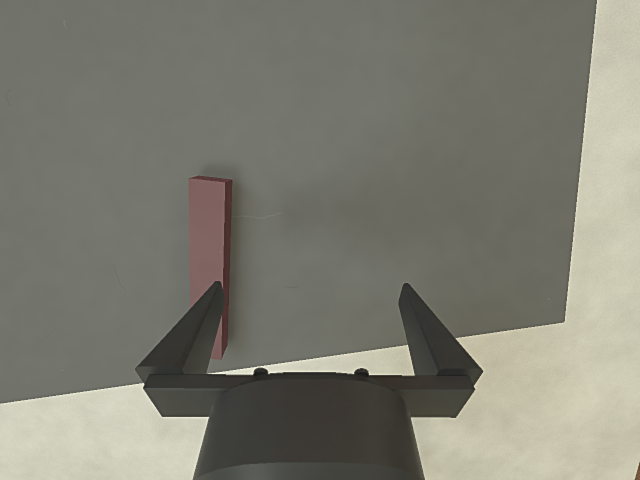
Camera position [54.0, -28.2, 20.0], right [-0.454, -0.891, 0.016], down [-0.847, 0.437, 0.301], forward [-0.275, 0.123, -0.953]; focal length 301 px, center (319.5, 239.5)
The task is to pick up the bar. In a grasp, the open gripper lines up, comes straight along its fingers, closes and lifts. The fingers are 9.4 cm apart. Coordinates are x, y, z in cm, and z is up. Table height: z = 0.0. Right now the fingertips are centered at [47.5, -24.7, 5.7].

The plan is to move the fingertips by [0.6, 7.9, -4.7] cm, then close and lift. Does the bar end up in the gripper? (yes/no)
yes

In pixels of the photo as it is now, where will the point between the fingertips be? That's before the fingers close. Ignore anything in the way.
[209, 300]

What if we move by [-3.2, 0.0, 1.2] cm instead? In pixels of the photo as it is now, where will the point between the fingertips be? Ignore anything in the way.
[340, 351]

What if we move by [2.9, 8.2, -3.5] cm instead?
[179, 284]

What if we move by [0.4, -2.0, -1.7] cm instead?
[341, 258]

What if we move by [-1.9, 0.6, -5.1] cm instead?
[317, 283]

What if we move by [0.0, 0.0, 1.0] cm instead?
[312, 301]

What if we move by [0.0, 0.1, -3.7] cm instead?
[311, 265]

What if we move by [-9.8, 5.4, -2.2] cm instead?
[308, 418]

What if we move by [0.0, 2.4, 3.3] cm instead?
[262, 350]
